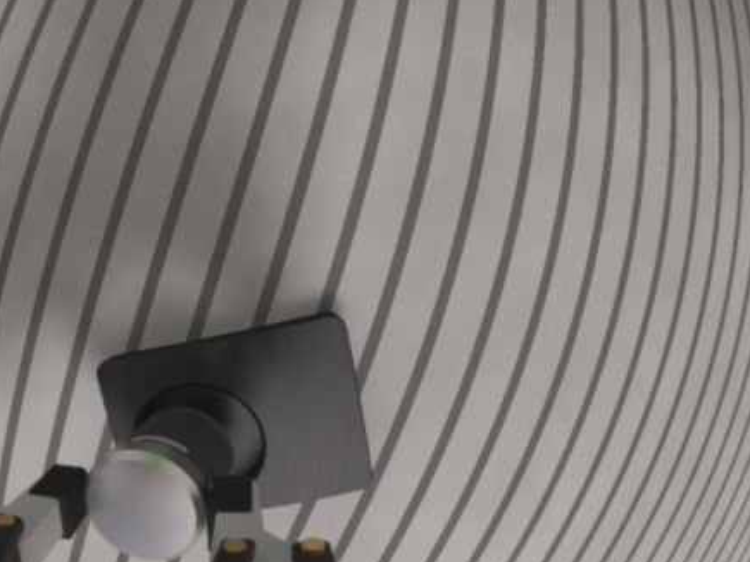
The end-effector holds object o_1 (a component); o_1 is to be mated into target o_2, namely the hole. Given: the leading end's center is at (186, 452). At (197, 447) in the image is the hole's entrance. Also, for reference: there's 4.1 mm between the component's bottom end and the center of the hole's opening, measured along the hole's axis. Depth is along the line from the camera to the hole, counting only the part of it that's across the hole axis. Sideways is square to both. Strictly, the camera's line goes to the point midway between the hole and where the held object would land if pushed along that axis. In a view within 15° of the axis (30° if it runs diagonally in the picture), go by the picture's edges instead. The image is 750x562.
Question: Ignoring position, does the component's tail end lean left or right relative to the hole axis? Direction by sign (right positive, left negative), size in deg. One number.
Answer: -4.8

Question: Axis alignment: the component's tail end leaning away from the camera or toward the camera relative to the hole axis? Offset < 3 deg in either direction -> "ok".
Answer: ok

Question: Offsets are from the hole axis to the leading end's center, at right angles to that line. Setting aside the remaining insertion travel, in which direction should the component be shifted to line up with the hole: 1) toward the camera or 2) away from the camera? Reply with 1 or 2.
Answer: 1

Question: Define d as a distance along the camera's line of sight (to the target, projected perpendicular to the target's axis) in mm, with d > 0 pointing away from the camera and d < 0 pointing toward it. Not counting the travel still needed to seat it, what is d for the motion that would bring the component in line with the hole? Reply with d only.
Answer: -1.7
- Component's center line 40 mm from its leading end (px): (145, 504)
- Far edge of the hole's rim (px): (175, 494)
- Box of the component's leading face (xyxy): [144, 411, 229, 490]
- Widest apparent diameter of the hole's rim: 125 px
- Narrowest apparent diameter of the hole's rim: 111 px
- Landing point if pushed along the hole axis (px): (188, 447)
